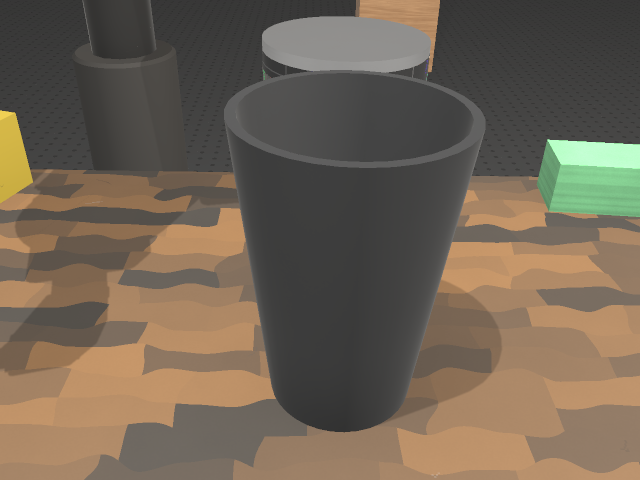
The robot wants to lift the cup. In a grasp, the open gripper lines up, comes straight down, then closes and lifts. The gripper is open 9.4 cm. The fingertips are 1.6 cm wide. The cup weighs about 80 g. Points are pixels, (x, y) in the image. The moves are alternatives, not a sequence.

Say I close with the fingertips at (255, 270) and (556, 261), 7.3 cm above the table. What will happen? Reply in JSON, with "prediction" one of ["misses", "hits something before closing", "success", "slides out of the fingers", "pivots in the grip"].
{"prediction": "hits something before closing"}

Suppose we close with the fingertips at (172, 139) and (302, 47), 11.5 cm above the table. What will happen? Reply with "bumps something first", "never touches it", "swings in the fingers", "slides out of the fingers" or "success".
never touches it

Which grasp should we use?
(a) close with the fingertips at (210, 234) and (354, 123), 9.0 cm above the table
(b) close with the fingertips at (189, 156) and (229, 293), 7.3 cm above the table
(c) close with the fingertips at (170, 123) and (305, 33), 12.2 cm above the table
(a)
